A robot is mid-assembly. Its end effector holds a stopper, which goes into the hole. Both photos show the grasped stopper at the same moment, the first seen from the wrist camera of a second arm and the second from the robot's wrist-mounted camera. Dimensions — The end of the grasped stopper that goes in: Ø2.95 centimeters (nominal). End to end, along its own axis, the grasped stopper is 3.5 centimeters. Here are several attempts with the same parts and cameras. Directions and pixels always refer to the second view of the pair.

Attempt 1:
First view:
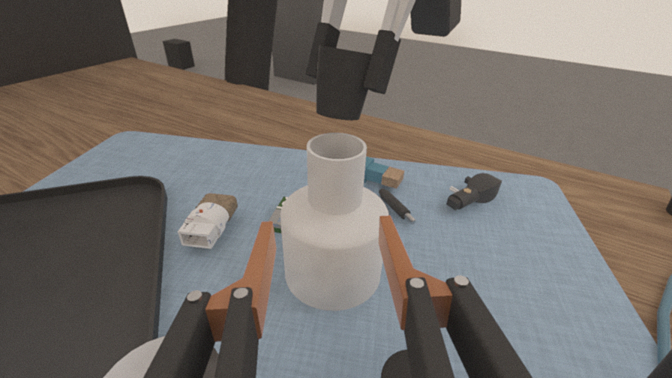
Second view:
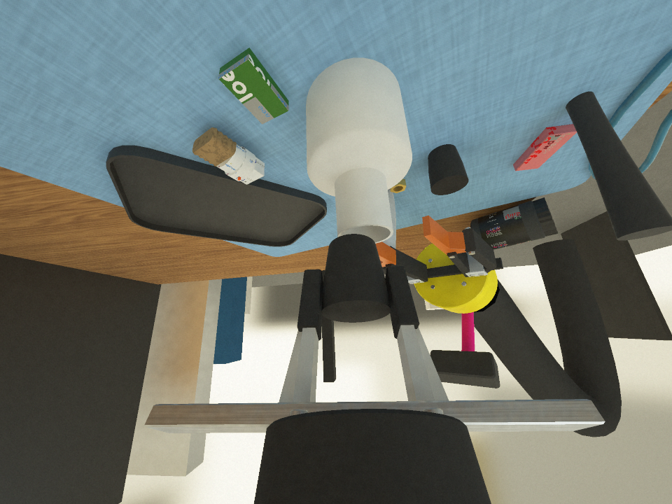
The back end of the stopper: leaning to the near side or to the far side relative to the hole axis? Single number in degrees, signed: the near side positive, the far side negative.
15
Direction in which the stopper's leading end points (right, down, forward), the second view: [-0.01, -0.84, 0.54]

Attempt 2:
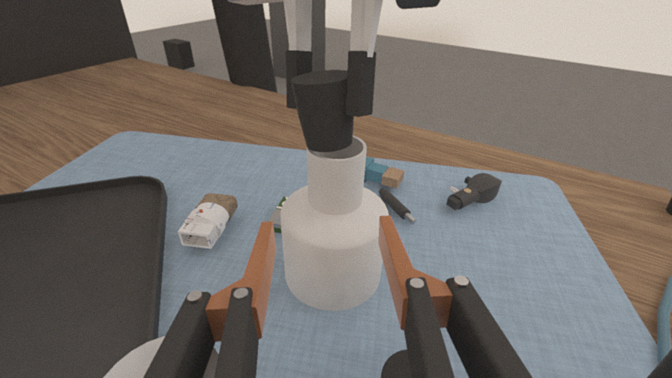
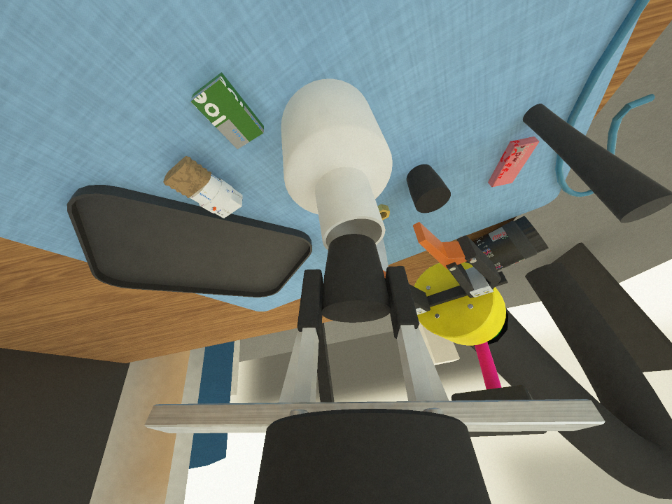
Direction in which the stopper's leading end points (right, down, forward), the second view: [-0.01, -0.84, 0.54]

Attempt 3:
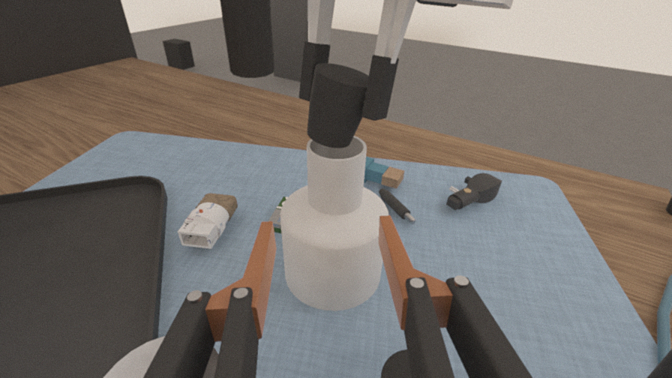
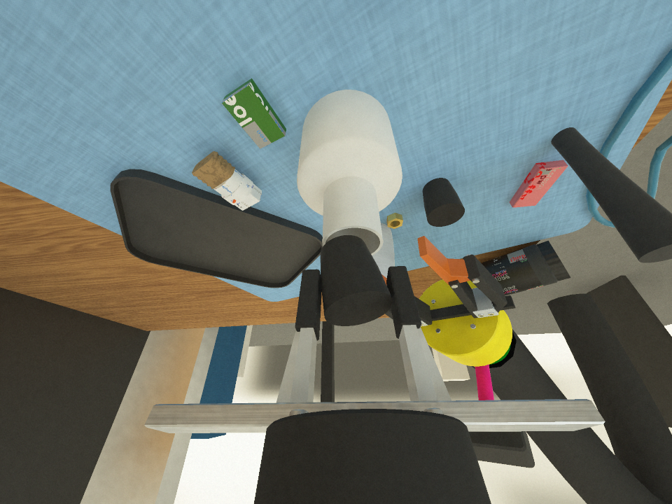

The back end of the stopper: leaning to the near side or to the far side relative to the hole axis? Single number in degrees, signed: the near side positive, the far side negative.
8
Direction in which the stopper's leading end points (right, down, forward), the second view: [-0.18, -0.74, 0.65]

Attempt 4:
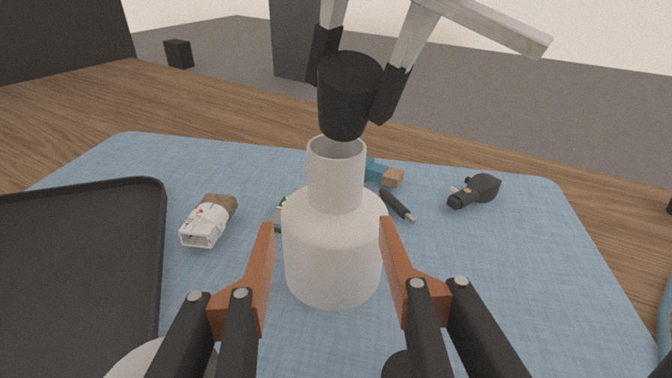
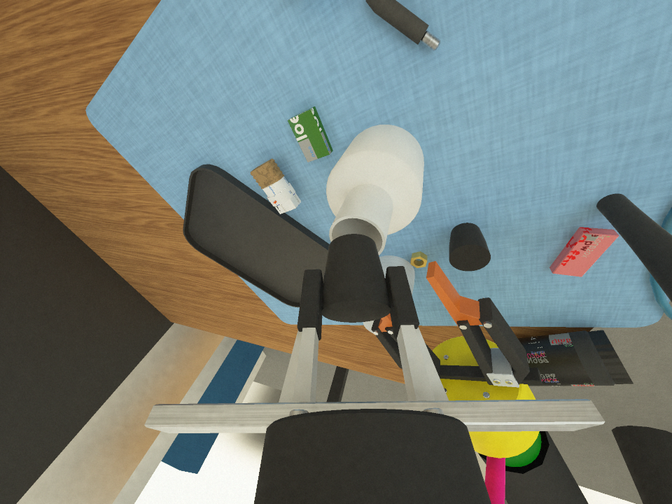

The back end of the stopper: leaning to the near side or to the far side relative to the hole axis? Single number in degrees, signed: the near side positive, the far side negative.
-10
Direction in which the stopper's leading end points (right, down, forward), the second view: [-0.01, -0.84, 0.54]
